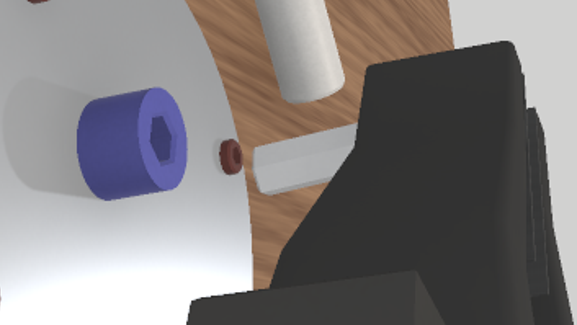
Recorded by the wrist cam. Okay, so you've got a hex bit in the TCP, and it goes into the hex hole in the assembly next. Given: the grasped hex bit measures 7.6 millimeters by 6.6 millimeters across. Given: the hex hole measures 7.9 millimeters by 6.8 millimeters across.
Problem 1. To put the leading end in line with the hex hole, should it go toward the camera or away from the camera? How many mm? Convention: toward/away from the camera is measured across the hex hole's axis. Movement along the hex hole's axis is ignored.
4.4 mm away
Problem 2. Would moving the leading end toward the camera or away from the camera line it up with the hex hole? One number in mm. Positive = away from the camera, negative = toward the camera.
4.4
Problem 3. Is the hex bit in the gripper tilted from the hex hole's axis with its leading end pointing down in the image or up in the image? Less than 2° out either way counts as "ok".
Down
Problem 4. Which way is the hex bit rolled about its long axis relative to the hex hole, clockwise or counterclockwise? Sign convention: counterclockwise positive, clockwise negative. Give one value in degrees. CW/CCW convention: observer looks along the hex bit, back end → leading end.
-14.1
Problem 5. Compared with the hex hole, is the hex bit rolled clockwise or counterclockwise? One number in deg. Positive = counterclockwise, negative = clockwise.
-14.1
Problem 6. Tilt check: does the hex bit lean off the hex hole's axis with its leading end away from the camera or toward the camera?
Toward
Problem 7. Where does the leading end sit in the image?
(259, 172)
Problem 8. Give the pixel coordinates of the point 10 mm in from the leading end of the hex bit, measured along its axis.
(325, 156)
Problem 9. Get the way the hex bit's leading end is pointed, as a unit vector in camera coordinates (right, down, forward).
[-0.96, 0.25, 0.10]
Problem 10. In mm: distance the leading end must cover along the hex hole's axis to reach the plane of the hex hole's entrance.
16.3 mm
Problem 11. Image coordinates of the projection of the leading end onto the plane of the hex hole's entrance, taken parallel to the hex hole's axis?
(156, 189)
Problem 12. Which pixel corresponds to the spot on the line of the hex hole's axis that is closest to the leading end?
(263, 120)
